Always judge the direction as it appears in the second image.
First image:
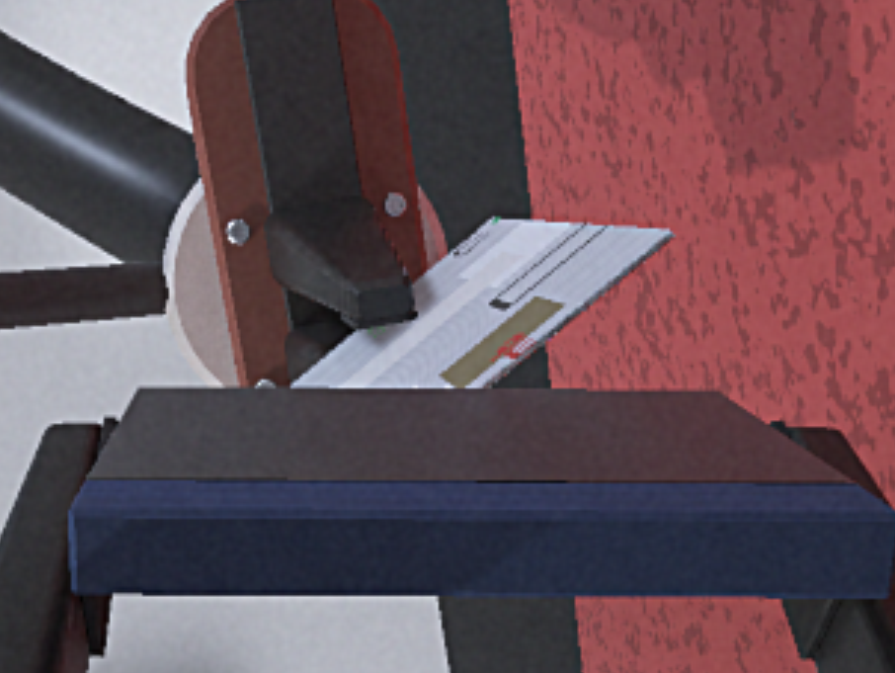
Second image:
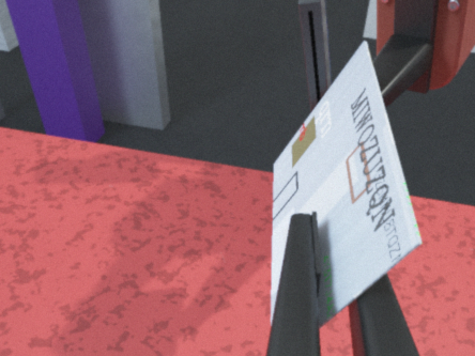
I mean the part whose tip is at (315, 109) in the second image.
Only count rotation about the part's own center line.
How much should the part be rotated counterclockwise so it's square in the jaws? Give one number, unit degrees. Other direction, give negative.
30
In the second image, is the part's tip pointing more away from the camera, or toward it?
away
